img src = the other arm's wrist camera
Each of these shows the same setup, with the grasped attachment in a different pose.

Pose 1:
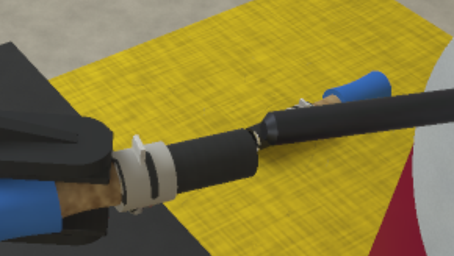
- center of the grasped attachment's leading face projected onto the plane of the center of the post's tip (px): (254, 151)
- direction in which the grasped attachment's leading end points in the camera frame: [0.96, -0.23, 0.16]

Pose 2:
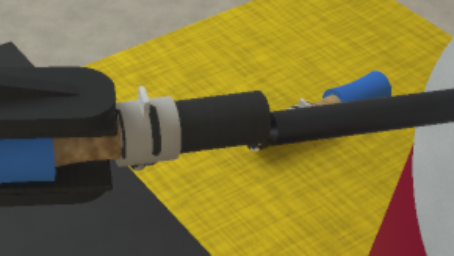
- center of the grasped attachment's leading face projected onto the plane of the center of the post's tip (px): (266, 115)
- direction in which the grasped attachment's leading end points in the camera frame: [0.99, -0.14, 0.10]

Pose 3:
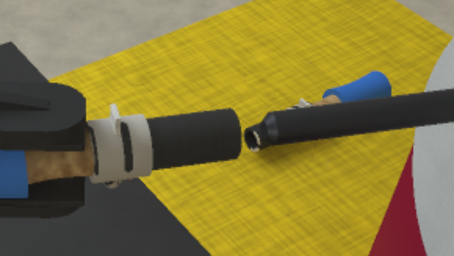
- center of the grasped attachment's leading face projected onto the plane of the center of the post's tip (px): (263, 129)
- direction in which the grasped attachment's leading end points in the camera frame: [0.99, -0.14, 0.10]

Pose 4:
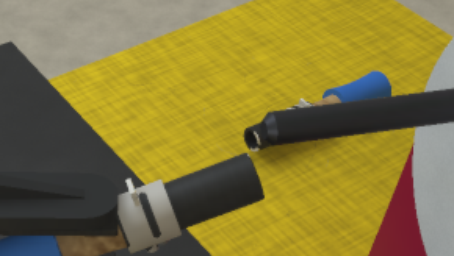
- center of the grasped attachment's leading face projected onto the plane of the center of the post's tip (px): (263, 174)
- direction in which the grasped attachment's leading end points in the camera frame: [0.93, -0.35, -0.13]
